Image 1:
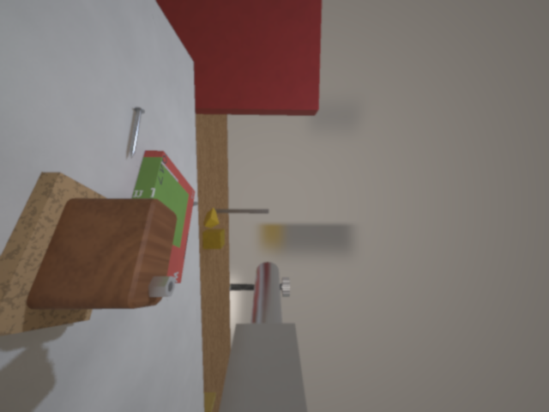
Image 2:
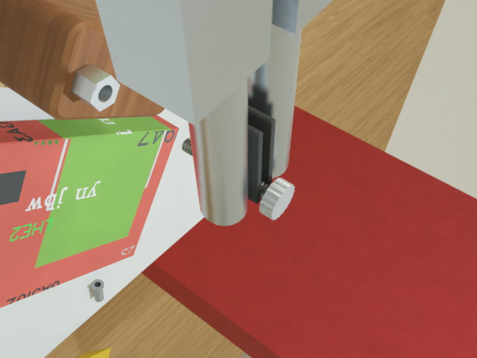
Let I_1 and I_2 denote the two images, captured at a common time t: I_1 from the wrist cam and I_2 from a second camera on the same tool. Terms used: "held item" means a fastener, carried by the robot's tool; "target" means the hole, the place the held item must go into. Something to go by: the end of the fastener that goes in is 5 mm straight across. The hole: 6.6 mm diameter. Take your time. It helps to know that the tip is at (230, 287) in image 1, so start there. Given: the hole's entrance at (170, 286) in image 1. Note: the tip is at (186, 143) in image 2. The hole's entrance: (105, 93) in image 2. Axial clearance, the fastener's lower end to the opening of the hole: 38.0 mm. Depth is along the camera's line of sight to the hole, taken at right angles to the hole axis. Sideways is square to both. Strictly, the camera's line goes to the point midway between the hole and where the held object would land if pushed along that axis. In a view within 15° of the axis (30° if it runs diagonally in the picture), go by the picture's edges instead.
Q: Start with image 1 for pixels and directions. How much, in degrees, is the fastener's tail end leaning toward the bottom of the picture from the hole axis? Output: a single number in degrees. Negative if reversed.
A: 0

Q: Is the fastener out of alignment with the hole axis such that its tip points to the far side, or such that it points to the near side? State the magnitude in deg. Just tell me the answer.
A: 0 deg

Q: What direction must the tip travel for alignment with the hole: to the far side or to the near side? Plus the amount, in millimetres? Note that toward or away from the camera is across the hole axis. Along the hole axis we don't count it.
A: 0.3 mm to the near side
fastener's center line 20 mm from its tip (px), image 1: (261, 287)
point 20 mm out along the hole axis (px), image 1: (202, 286)
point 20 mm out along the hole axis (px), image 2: (146, 118)
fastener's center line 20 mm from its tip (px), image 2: (235, 173)
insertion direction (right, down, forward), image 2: [-0.79, -0.48, 0.38]
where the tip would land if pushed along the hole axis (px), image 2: (104, 94)
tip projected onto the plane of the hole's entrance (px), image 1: (170, 287)
